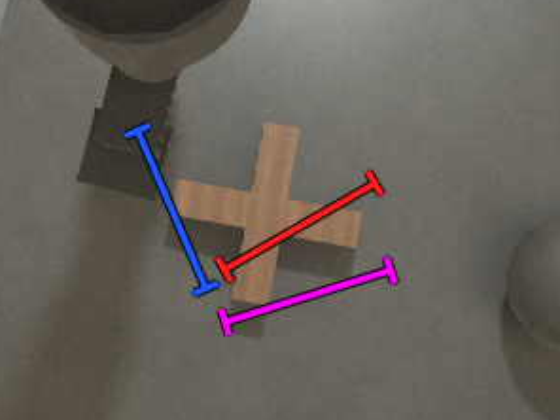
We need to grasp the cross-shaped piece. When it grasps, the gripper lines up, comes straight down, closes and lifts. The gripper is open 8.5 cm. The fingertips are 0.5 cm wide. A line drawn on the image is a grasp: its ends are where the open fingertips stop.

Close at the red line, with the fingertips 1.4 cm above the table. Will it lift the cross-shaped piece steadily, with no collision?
Yes.
